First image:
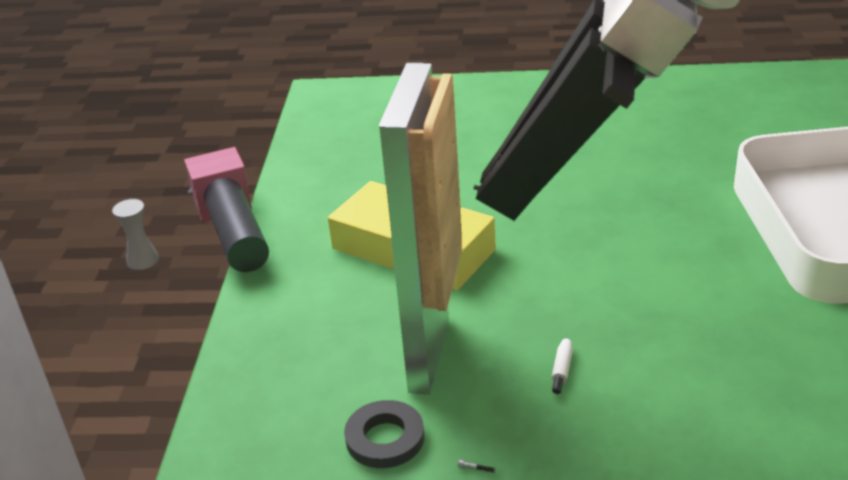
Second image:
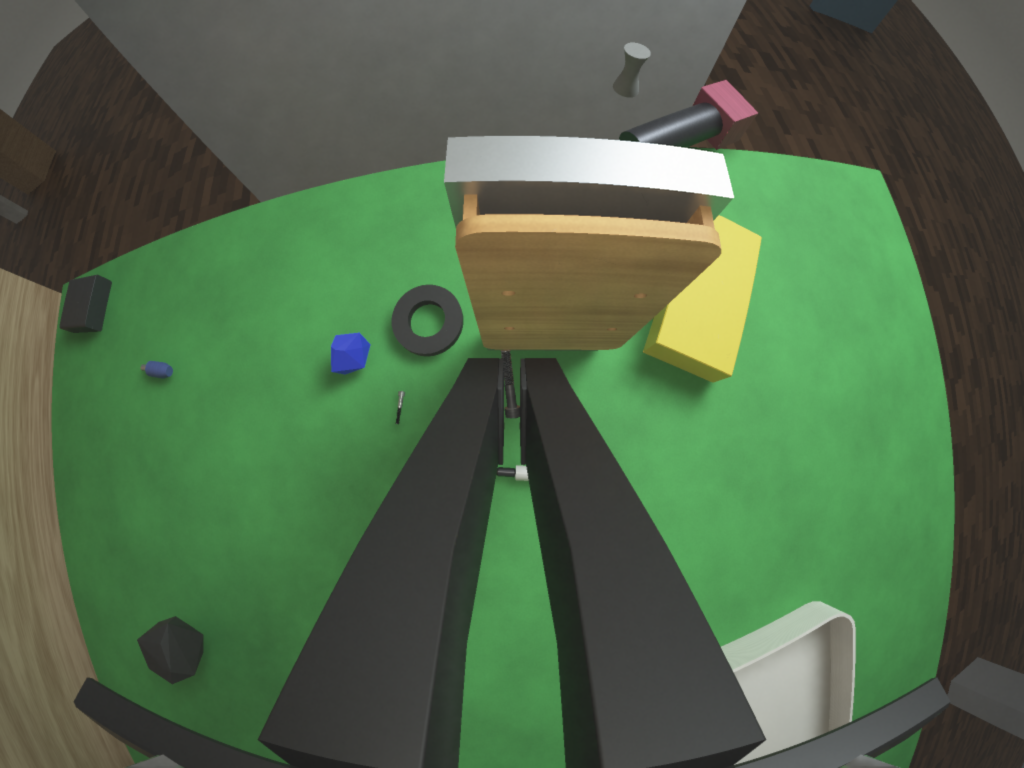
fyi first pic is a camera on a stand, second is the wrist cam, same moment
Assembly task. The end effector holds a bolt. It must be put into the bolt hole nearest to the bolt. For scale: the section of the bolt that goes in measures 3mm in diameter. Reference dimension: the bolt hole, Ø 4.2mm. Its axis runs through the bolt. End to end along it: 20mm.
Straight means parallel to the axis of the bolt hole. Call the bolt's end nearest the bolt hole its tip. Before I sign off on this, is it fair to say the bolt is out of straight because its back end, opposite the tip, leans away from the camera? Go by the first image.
Yes

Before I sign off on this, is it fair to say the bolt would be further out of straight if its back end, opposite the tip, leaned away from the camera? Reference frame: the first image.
Yes

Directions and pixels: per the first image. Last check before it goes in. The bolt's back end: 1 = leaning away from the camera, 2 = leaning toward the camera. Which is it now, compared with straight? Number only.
1

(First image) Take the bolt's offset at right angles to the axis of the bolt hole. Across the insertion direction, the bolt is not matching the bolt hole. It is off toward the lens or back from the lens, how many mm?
Toward the lens, 1 mm.

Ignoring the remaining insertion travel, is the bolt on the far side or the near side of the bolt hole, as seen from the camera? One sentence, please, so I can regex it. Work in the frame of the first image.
It is on the near side.

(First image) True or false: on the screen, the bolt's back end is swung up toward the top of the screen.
False

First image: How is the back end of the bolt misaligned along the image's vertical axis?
Tilted down

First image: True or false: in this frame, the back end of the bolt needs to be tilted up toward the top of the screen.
True
